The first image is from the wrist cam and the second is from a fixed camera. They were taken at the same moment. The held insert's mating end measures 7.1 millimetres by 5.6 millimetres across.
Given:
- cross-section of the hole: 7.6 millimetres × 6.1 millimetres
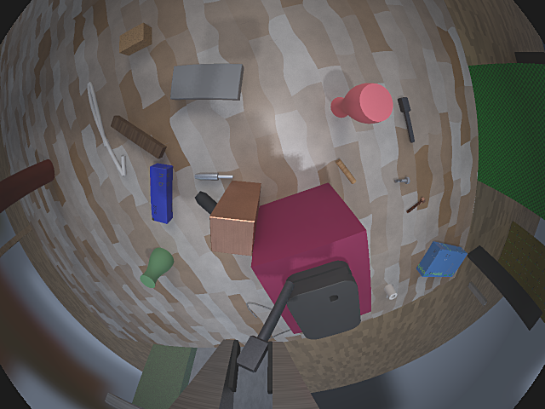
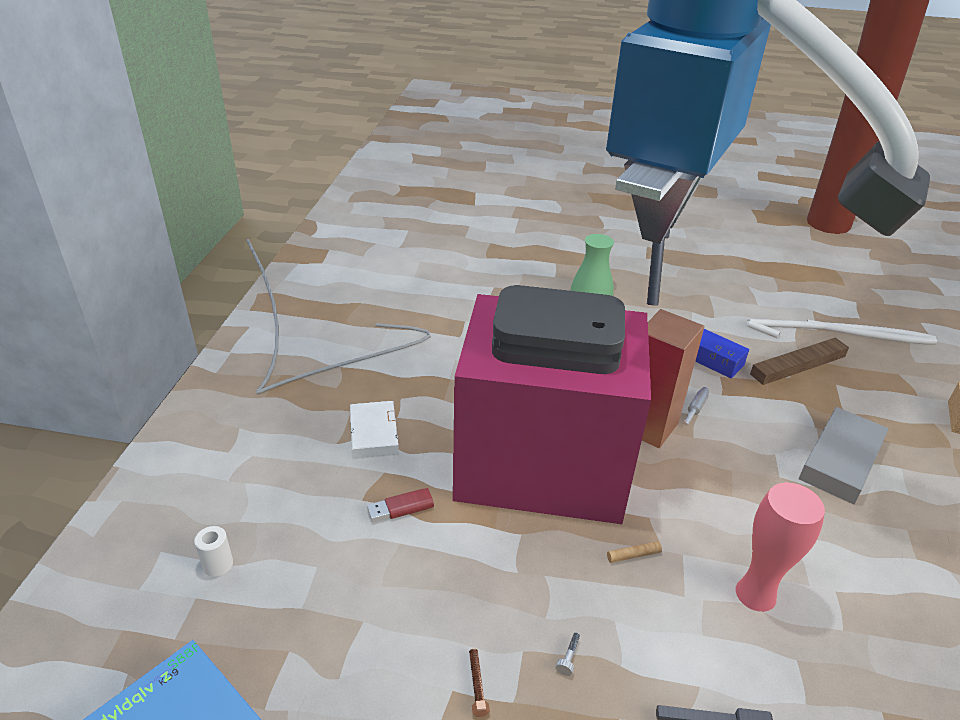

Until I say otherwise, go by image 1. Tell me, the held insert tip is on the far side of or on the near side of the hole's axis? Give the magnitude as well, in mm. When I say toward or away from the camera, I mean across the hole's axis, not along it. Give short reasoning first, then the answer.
Image 1: leading end at [289, 283], hole at [333, 298]
Image 2: leading end at [652, 304], hole at [598, 324]
Let g be the gap along the axis, d the offset away from image 1's camera, and s the offset to the right in image 1
s ≈ -26.4 mm
In image 1 it looks -16.7 mm out along the axis: 0.81 g + 0.58 d + 0.06 s = -16.7
In image 2 it looks 30.2 mm across the axis (right is positive): -1.0 d - 0.04 s = 30.2
Solving: g = 2.2 mm, d = -29.1 mm
Answer: 29.1 mm to the near side
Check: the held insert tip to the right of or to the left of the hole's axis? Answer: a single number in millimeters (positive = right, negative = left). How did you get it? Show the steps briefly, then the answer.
Leading end at [289, 283], hole at [333, 298]
Gap along the axis ≈ 2.4 mm
Pushed straight in, it lands at [289, 280]
Its miss has a component of 39.4 px left
Scale that way ≈ 1.5 px/mm
Offset = 39.4 / 1.5 = 26.3 mm
Answer: -26.3
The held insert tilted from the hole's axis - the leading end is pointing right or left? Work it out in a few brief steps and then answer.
Leading end at [289, 283]
50 mm back along its center line: [252, 356]
If it were straight, that would be at [295, 359]
The difference has a component of 46.5 px left
At about 2.05 px/mm, that's 46.5 / 2.05 = 22.7 mm
Its back end leans asin(22.7 / 50) = 27° that way, so its leading end points right
Answer: right
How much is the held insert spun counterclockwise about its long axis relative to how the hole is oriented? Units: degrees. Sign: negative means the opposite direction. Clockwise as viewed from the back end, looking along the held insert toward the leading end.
-21
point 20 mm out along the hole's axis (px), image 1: [339, 321]
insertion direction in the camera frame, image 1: [0.00, -0.41, 0.91]
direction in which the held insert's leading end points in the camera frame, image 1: [0.41, -0.55, 0.73]
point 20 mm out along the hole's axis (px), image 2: [602, 295]
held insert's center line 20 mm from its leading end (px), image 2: [655, 271]
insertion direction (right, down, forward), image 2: [-0.03, 0.78, 0.62]
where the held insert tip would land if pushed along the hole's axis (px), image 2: [651, 308]
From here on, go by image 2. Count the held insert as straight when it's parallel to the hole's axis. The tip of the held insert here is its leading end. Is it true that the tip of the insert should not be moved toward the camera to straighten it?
Yes
